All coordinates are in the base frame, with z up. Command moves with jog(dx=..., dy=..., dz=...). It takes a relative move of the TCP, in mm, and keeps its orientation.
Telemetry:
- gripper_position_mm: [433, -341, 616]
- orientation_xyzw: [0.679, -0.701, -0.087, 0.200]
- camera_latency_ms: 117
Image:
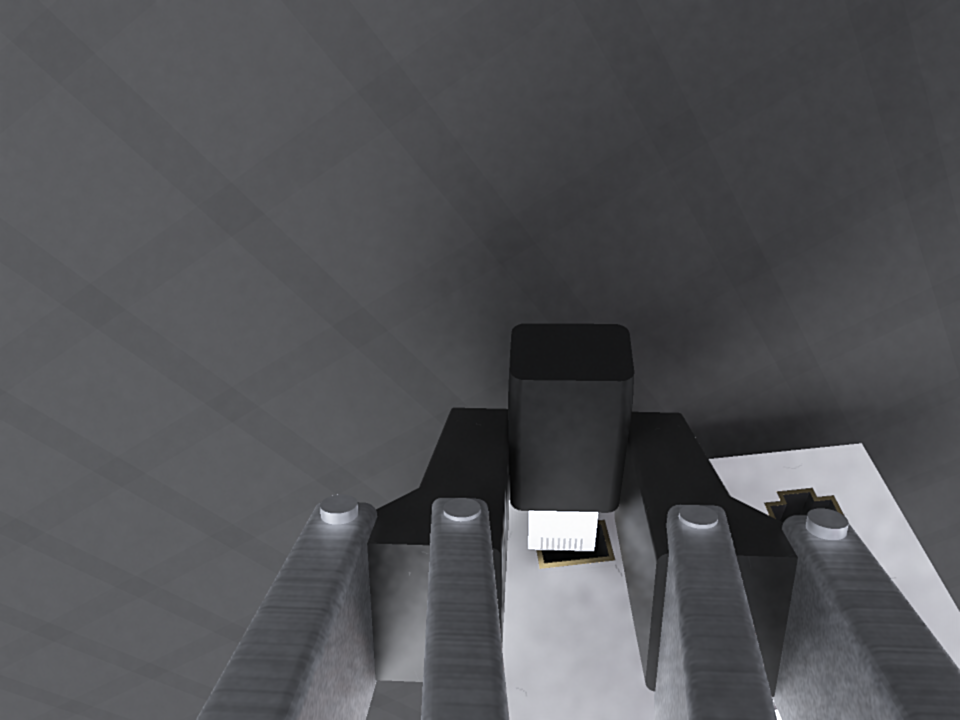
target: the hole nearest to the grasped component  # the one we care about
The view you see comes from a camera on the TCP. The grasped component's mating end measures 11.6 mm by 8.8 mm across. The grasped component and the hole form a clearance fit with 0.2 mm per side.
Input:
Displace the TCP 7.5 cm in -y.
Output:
jog(dx=0, dy=-75, dz=0)
